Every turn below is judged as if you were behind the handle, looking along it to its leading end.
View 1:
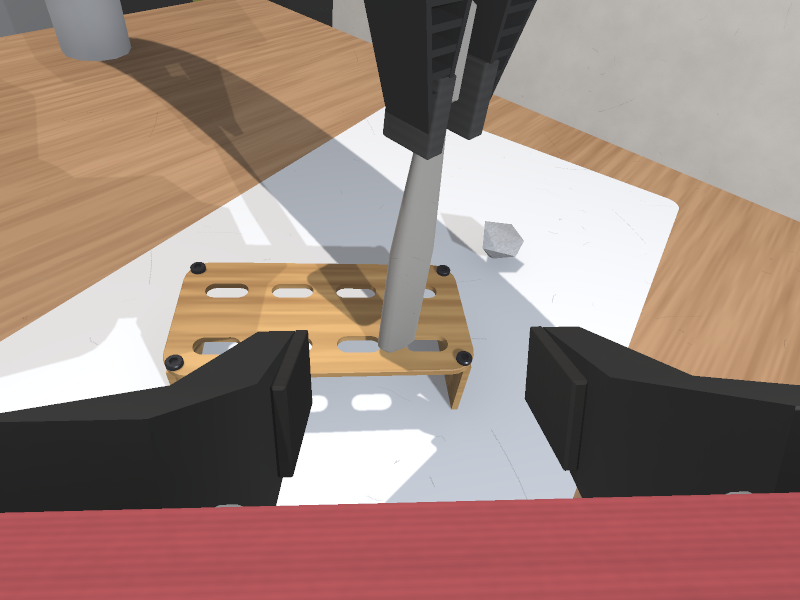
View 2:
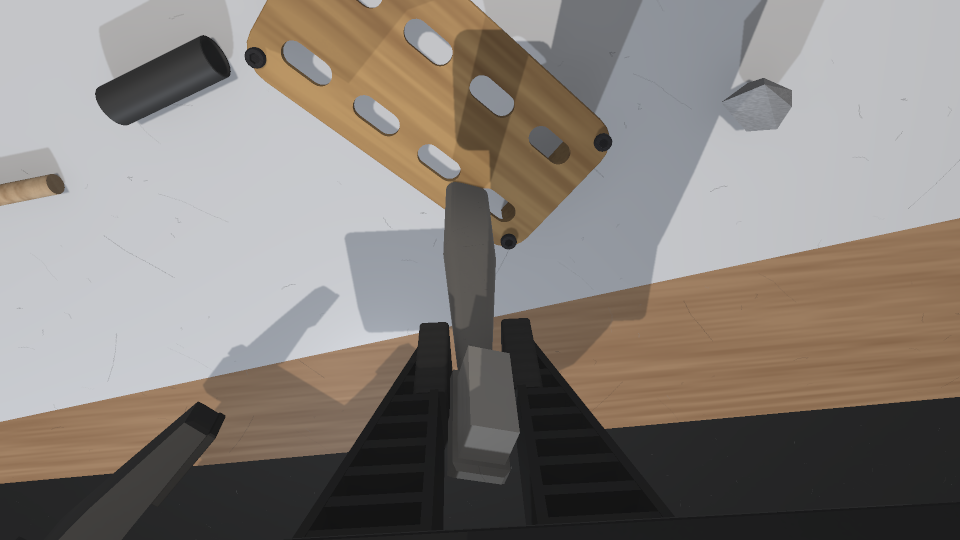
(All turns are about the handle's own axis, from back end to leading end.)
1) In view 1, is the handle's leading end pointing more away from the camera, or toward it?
away
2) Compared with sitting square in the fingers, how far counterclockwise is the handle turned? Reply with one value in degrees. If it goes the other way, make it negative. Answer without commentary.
-17
